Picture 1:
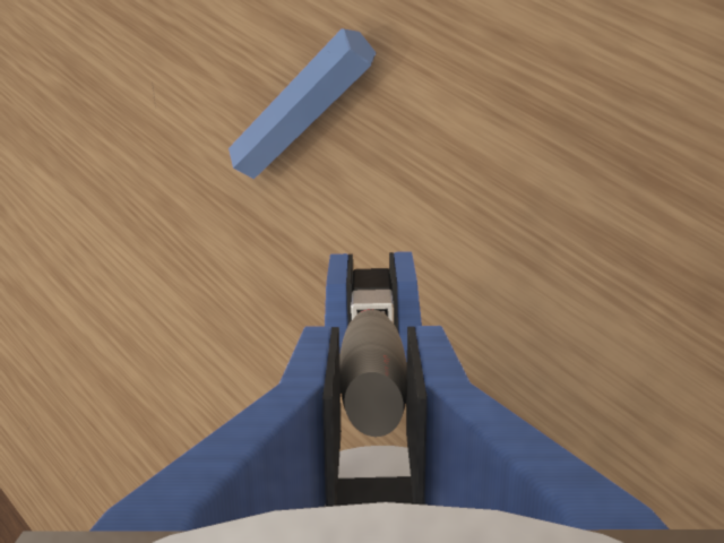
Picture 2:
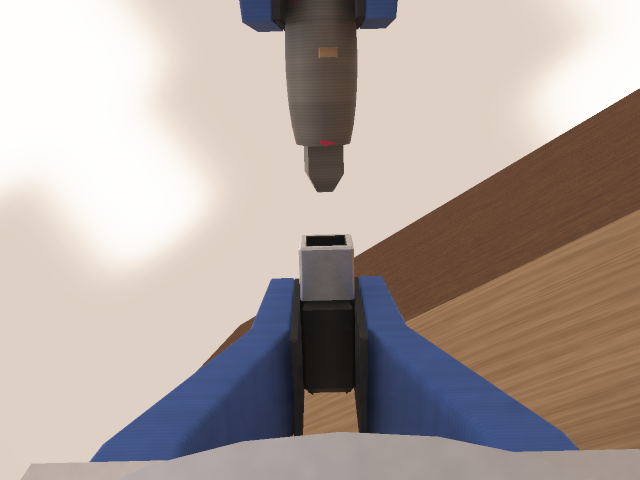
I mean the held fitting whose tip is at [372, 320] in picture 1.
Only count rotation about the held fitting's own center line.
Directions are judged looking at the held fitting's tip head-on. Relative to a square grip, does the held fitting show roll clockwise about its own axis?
yes
